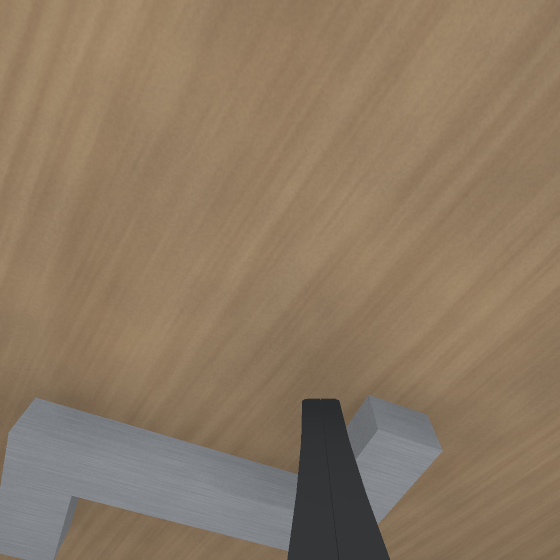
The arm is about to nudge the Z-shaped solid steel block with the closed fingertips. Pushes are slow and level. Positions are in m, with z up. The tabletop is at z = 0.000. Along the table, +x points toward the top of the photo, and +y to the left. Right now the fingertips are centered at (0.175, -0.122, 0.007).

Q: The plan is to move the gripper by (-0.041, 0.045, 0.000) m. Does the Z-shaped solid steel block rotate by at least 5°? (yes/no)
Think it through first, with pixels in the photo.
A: The push goes from (319, 405) to (189, 490).
In the photo, it goes mostly left.
The center of mass is at (198, 486).
The push's line passes through the center of mass.
Pushing left, through the center of mass, slides it with almost no turn.
Answer: no

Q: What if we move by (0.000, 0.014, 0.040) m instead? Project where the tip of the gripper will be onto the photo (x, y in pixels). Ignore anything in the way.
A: (271, 538)

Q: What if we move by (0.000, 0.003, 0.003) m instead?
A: (309, 412)
